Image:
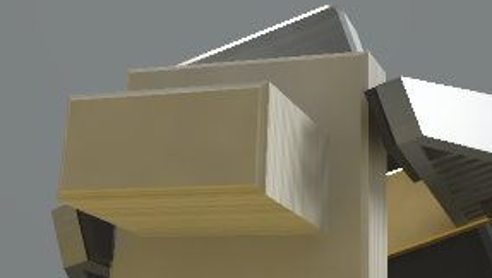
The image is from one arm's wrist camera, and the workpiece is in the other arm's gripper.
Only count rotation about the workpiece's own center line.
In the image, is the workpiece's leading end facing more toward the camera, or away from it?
toward

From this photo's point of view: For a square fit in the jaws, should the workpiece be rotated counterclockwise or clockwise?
counterclockwise

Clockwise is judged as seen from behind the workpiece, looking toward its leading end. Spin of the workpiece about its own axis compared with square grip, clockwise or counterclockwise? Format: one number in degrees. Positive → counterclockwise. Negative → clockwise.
+19

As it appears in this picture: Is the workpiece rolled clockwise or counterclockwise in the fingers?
clockwise

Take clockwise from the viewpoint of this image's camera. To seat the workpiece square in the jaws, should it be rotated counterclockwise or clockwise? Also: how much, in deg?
counterclockwise, 19°
